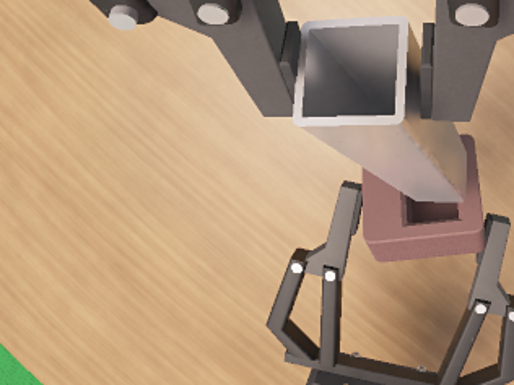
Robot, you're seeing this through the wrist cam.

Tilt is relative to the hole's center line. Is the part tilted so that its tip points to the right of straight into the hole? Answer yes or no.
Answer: yes
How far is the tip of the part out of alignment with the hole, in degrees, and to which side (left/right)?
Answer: 6 degrees, right
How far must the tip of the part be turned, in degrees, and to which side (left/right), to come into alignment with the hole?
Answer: 6 degrees, left
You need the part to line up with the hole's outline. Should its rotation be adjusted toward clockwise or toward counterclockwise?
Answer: It should be adjusted toward counterclockwise.
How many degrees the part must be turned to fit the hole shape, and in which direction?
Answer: 8° counterclockwise
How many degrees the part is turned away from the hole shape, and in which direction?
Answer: 8° clockwise
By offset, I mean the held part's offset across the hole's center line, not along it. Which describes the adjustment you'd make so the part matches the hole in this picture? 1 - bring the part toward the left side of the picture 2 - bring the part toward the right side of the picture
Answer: 1
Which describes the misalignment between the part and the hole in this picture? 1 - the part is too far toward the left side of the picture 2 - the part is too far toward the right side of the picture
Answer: 2
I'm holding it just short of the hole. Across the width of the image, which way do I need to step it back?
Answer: To the left.
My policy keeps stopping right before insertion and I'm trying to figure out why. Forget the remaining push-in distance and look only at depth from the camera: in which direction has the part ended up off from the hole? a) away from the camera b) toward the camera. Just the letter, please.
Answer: a
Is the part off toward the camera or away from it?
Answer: away
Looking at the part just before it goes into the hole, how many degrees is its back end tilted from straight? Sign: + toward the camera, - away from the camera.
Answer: +20°
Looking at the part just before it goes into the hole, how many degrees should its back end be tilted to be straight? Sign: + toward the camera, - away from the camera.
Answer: -20°
